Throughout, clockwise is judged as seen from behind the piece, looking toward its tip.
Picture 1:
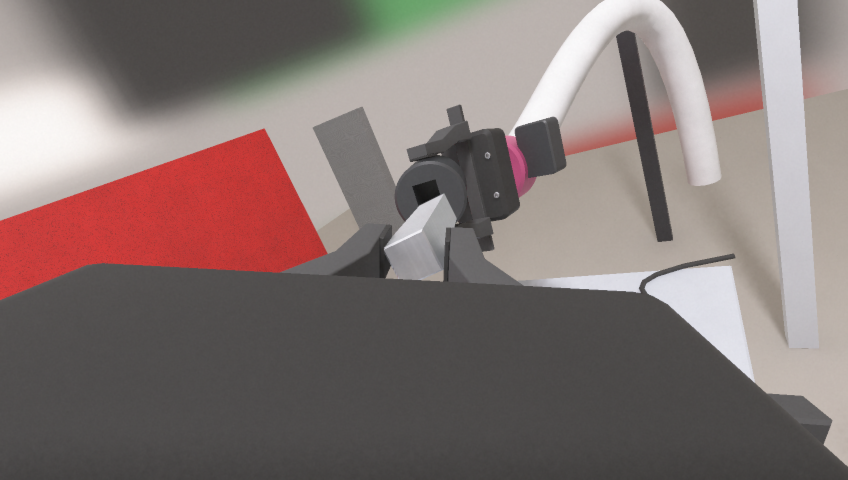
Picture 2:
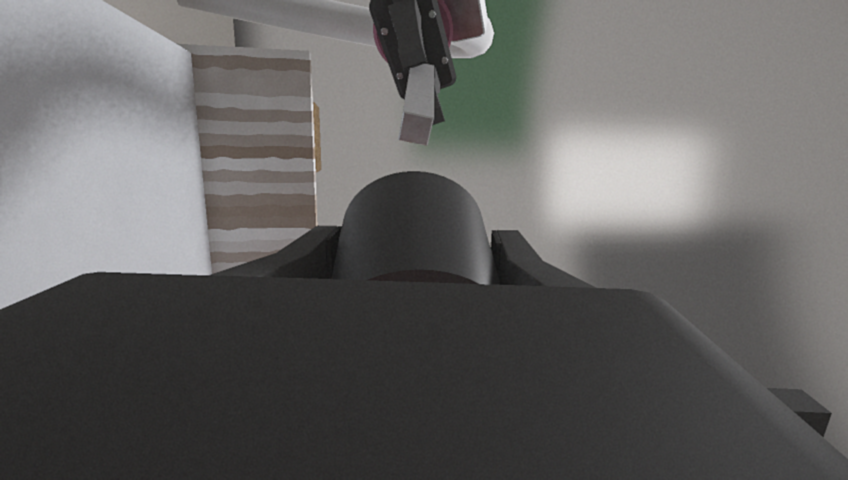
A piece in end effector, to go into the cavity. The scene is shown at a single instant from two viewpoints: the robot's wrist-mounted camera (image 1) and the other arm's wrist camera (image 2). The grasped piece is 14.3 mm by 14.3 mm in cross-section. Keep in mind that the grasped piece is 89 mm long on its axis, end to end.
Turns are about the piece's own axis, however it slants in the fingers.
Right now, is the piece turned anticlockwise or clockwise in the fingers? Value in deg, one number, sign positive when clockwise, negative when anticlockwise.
-29

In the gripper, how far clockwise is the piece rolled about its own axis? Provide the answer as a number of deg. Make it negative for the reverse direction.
-29
